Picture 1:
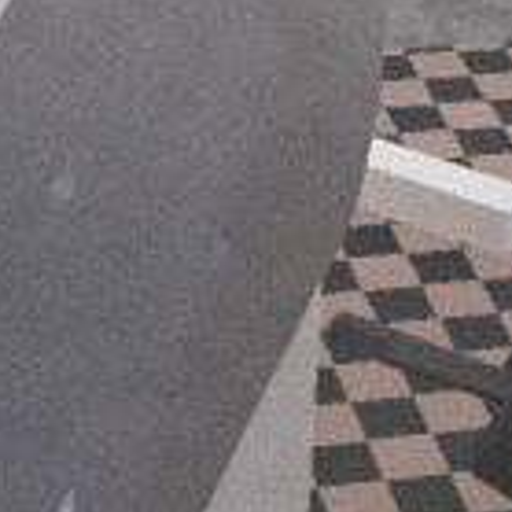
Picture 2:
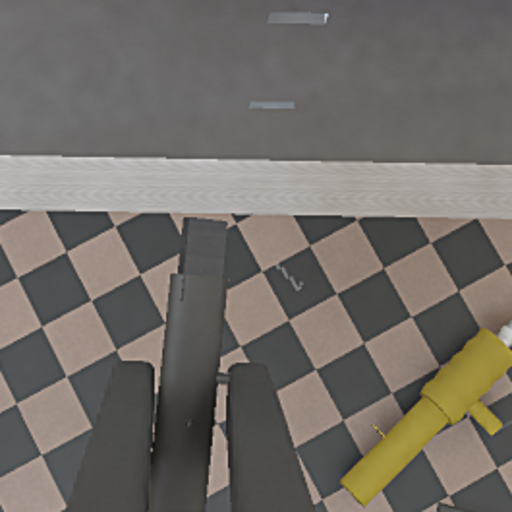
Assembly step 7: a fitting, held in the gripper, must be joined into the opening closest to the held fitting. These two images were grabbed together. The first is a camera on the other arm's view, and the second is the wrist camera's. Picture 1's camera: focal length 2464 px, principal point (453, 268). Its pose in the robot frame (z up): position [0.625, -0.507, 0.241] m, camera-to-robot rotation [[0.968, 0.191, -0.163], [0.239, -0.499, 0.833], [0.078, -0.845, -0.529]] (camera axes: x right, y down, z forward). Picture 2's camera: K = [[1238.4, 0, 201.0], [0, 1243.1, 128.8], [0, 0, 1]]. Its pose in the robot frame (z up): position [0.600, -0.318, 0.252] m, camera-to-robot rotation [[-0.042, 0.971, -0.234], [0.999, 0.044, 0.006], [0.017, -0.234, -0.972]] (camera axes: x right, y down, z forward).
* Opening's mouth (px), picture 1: (224, 243)
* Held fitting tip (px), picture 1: (332, 326)
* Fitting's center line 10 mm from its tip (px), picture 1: (429, 360)
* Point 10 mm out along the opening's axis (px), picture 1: (322, 261)
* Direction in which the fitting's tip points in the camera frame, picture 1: [-0.93, -0.33, 0.14]
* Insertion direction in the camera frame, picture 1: [-0.97, -0.18, 0.14]
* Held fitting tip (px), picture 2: (205, 219)
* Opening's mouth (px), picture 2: (272, 105)
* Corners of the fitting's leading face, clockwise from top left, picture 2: (183, 216), (189, 216), (227, 221), (220, 221)
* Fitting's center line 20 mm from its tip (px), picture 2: (187, 395)
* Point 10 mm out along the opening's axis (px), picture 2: (272, 190)
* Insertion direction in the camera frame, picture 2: [0.02, -0.97, 0.23]
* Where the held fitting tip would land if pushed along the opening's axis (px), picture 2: (207, 108)
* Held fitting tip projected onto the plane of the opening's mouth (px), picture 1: (200, 301)
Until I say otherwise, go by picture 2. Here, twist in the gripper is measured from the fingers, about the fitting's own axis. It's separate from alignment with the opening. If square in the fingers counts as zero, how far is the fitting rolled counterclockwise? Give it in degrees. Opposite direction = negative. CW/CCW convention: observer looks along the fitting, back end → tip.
-18
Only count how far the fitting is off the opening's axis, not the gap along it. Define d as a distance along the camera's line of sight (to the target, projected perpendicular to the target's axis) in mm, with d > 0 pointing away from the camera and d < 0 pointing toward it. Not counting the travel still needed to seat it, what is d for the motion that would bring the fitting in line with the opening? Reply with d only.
-1.8
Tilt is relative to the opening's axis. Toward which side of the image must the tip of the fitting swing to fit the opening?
Left
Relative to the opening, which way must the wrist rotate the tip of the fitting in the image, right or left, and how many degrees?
Left, 5 degrees
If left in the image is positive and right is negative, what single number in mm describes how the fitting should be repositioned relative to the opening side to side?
-7.6 mm
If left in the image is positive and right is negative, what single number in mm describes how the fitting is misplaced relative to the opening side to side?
+7.6 mm
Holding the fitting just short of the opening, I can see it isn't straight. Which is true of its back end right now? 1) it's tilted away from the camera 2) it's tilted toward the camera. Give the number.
1
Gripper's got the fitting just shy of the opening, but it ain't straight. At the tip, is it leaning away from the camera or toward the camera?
Toward
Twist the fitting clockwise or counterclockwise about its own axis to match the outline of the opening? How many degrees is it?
19° counterclockwise
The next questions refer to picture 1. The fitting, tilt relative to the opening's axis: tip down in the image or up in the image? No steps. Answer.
Up
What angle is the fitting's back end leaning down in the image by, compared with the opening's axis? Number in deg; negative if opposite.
9
